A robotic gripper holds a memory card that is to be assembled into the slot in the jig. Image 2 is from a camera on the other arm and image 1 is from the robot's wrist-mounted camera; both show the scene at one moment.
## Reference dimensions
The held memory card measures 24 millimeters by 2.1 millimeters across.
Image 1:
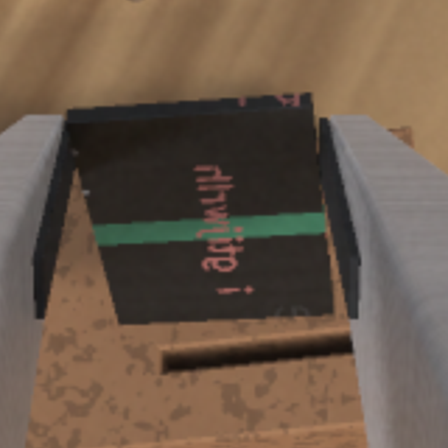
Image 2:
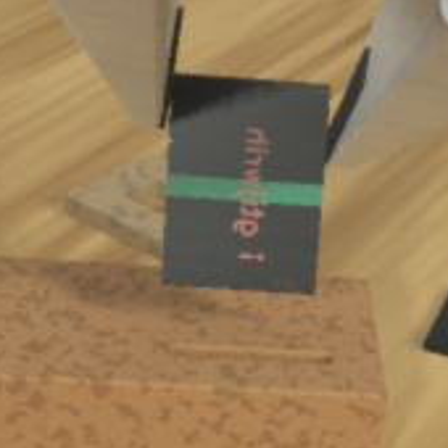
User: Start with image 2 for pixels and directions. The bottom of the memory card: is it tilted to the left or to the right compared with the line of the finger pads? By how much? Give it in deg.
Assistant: right, 8 degrees
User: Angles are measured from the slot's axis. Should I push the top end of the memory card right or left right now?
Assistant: Right
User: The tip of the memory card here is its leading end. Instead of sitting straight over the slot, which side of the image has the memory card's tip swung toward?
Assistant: Right
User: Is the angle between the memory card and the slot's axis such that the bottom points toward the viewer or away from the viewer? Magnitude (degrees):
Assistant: toward, 21 degrees
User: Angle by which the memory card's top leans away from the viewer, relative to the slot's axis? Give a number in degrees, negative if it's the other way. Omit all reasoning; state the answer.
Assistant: 21
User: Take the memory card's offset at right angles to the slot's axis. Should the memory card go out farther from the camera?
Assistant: No
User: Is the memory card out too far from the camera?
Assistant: Yes
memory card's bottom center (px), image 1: (226, 314)
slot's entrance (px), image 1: (264, 349)
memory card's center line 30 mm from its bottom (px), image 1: (190, 121)
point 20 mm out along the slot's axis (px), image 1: (250, 295)
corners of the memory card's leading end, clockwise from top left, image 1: (120, 311), (334, 301), (335, 316), (119, 326)
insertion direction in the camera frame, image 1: [0.11, 0.43, 0.90]
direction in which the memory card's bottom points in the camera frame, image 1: [0.13, 0.71, 0.69]
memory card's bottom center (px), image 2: (238, 288)
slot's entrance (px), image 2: (253, 354)
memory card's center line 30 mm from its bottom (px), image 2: (250, 91)
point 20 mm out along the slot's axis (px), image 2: (264, 244)
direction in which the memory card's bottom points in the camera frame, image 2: [-0.07, 0.95, 0.30]
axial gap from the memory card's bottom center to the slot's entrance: 11.2 mm
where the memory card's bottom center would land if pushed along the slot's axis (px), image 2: (233, 349)
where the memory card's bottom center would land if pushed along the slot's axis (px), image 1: (235, 343)
